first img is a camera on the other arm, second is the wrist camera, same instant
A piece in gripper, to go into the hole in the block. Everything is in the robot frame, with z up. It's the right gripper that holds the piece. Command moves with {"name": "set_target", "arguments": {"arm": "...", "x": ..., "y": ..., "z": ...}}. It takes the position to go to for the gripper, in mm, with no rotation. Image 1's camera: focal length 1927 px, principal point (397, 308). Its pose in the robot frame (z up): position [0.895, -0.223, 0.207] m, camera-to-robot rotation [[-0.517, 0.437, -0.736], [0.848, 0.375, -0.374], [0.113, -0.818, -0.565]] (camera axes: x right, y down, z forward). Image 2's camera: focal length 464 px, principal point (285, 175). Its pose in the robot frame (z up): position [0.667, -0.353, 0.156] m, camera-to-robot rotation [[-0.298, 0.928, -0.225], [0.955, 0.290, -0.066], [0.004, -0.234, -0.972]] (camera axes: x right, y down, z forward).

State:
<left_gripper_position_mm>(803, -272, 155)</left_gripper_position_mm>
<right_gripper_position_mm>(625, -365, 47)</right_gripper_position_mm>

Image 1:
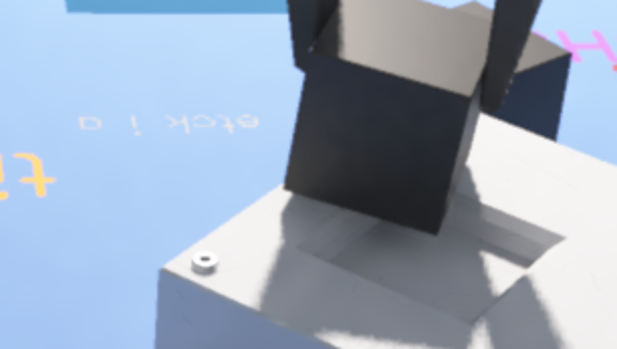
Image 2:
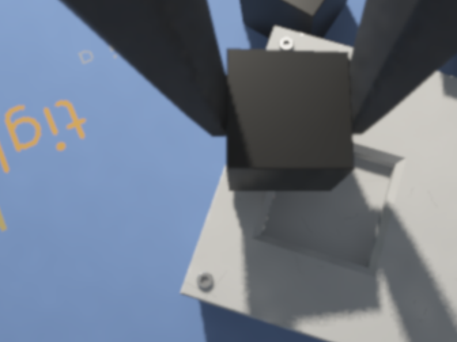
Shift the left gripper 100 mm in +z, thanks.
{"name": "set_target", "arguments": {"arm": "left", "x": 803, "y": -272, "z": 255}}
